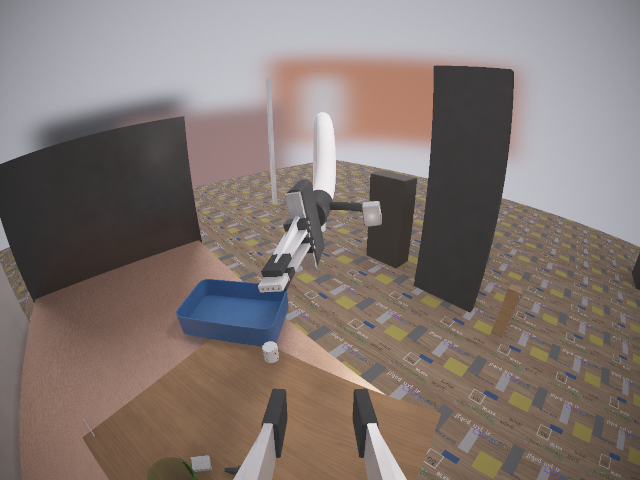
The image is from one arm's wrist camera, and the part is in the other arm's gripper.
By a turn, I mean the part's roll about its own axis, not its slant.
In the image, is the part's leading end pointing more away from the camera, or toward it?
Toward
